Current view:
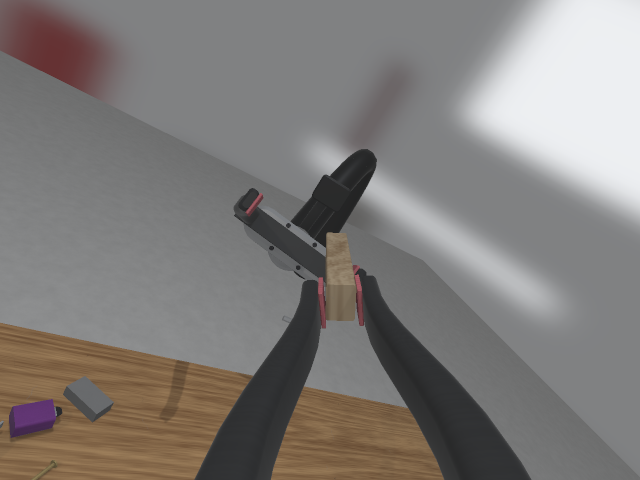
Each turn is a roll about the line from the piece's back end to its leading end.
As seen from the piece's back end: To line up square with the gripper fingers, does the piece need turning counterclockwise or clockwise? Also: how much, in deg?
6° counterclockwise
